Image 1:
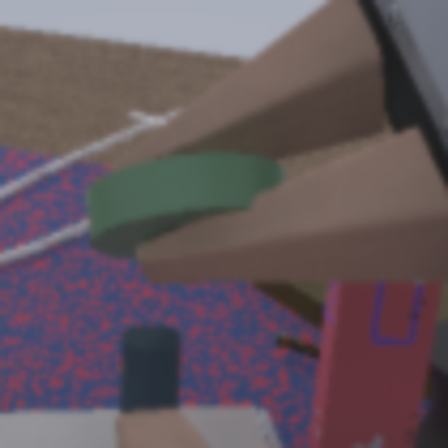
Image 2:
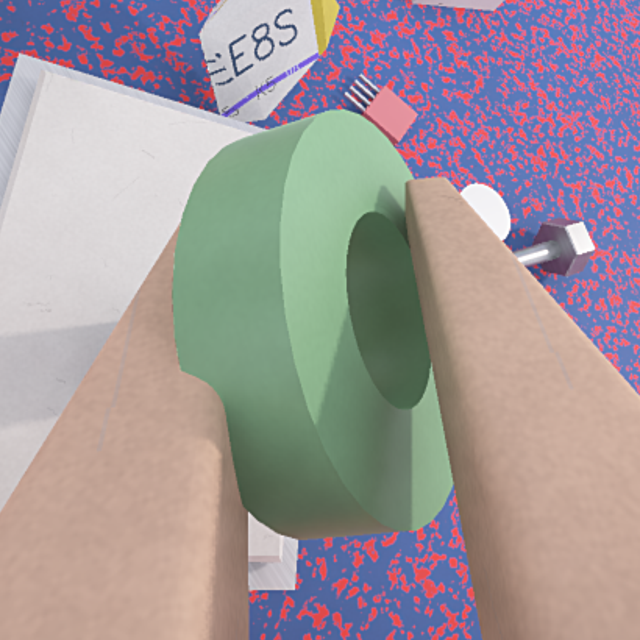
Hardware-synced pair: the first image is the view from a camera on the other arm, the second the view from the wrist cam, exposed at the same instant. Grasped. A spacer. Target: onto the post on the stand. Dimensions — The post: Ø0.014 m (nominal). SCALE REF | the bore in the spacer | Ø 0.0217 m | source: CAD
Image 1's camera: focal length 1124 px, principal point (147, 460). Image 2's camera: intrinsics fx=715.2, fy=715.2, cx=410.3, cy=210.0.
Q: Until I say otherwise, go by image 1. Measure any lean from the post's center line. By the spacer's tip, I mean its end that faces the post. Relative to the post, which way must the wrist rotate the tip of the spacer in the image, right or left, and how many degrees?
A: Left, 8 degrees

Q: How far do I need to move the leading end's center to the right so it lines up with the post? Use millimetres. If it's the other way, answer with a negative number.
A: -8

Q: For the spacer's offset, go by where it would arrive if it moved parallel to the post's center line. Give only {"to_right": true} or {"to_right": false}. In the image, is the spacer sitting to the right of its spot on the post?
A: {"to_right": true}

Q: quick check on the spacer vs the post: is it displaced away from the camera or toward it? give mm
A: away from the camera, 6 mm

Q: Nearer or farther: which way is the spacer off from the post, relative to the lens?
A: Farther

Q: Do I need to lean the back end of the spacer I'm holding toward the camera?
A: Yes.

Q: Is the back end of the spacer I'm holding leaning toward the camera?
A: No.
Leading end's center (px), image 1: (190, 236)
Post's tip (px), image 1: (151, 337)
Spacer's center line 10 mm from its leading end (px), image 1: (185, 191)
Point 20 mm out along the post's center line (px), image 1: (154, 253)
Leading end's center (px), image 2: (303, 326)
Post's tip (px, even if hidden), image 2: (212, 302)
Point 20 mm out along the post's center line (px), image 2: (265, 255)
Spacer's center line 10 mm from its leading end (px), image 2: (382, 310)
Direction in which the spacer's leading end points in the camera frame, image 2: [-0.91, 0.23, 0.34]
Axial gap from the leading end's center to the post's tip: 22 mm
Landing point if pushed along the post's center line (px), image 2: (237, 366)
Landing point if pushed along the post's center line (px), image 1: (185, 327)

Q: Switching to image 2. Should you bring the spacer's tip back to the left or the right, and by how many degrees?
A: The right, 34°

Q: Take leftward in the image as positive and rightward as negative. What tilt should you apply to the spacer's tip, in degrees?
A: -34°
